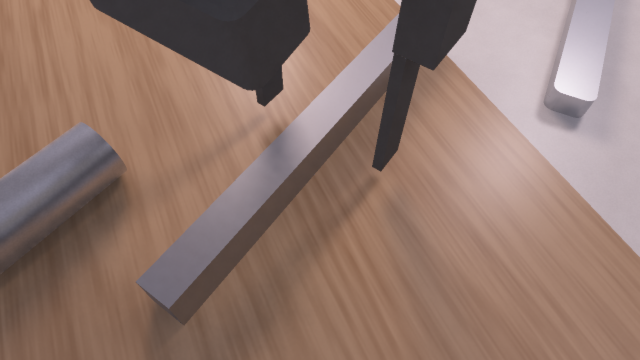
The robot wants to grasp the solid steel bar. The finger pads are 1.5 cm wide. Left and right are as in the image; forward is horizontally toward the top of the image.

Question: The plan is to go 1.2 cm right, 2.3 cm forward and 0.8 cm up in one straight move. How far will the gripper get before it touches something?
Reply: All the way
